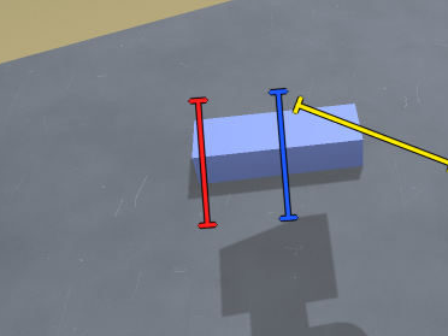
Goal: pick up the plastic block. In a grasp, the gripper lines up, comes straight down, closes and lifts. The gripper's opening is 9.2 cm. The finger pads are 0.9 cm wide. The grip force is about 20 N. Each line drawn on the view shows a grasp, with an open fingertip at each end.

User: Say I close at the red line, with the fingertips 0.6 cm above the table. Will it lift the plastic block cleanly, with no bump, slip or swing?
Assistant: Yes
